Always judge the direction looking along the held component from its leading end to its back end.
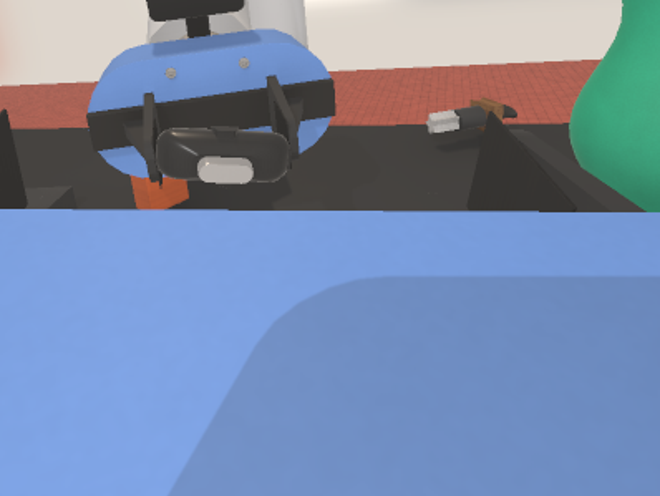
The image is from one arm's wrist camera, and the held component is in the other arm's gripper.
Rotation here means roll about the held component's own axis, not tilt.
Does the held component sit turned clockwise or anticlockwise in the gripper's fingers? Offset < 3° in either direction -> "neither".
clockwise

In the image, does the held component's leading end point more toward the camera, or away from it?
toward
